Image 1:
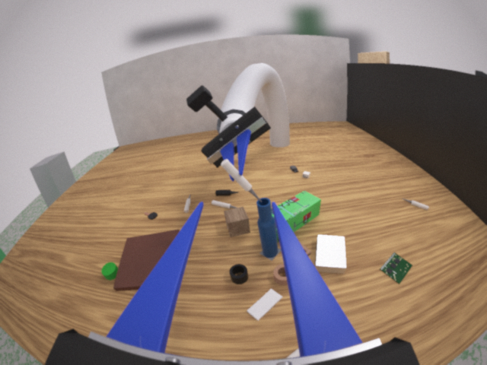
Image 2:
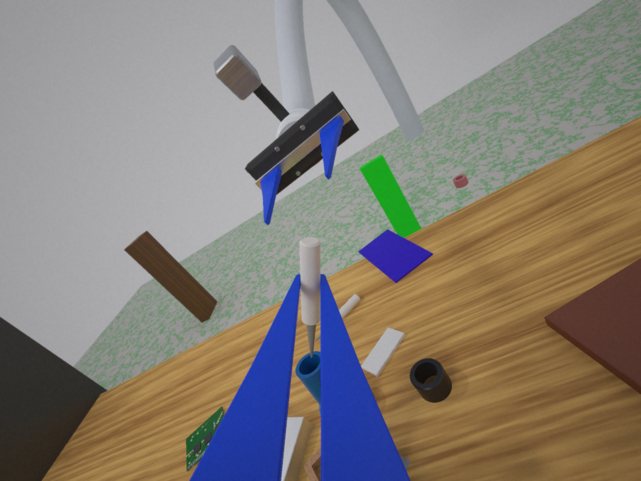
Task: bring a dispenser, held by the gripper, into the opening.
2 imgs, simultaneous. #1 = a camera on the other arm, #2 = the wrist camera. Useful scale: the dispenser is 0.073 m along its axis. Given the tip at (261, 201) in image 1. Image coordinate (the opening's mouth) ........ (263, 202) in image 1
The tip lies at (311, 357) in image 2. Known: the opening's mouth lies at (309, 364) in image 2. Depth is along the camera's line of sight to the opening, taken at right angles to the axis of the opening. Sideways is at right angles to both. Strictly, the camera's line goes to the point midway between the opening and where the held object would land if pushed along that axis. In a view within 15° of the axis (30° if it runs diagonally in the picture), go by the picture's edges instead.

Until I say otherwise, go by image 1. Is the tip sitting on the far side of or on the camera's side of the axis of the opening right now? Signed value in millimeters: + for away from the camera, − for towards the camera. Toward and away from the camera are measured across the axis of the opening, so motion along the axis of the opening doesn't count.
-1.7
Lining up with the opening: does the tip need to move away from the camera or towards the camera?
away
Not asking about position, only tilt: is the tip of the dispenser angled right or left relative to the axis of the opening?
right
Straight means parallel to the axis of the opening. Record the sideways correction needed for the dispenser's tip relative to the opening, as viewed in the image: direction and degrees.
Left, 28°
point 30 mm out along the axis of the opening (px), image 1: (260, 183)
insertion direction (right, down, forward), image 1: [0.17, 0.82, 0.55]
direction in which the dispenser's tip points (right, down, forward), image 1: [0.62, 0.65, 0.44]
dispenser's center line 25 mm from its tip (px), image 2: (311, 322)
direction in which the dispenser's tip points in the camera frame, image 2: [0.00, 0.90, 0.43]
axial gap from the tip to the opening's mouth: 2.7 mm
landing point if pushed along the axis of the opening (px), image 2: (314, 360)
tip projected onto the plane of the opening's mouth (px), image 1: (261, 203)
